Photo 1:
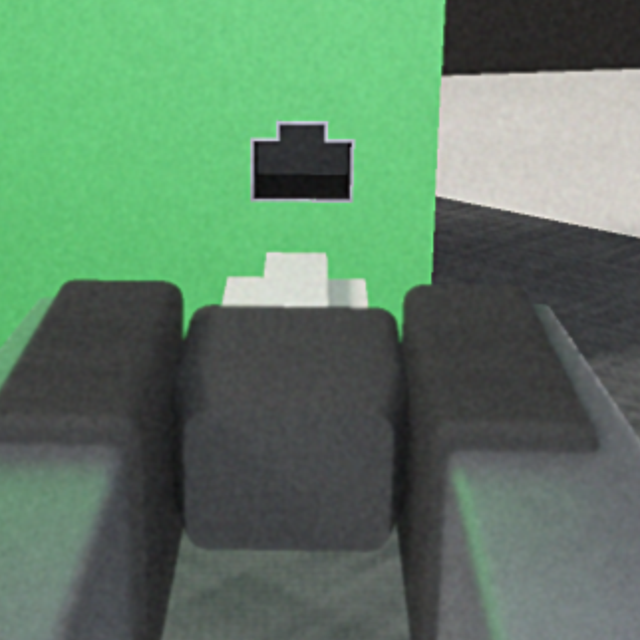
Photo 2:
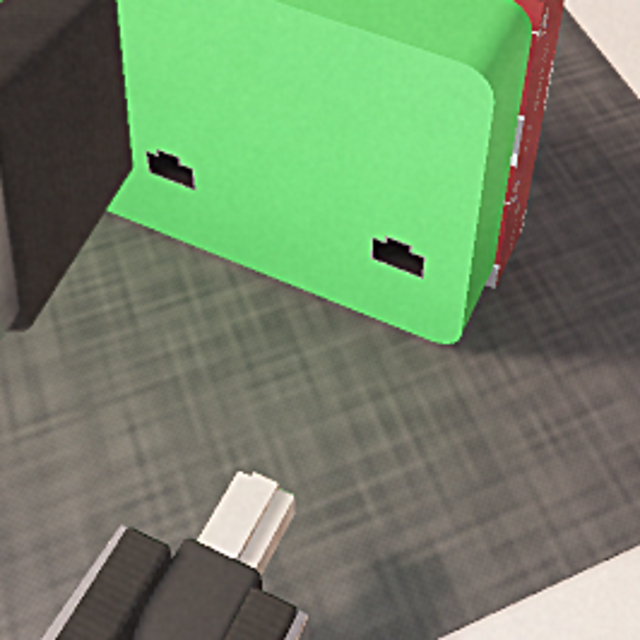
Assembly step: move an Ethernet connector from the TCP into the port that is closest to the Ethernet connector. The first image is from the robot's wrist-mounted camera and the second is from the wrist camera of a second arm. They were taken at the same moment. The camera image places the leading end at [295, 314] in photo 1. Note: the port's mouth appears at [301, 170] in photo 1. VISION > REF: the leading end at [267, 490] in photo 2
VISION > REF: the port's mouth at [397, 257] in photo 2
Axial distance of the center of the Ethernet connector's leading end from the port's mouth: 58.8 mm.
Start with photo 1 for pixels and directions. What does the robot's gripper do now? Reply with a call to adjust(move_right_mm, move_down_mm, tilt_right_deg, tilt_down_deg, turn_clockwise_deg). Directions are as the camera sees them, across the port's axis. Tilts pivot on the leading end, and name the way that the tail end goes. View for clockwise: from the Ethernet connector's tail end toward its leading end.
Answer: adjust(0.0, -0.2, 0, 0, 0)
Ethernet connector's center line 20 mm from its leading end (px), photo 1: [291, 399]
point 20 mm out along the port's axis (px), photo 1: [300, 207]
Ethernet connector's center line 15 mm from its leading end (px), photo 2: [225, 565]
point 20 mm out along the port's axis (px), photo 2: [358, 327]
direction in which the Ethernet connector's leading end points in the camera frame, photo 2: [0.39, -0.61, 0.69]
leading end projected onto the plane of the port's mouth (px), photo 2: [397, 258]
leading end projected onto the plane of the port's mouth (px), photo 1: [301, 171]
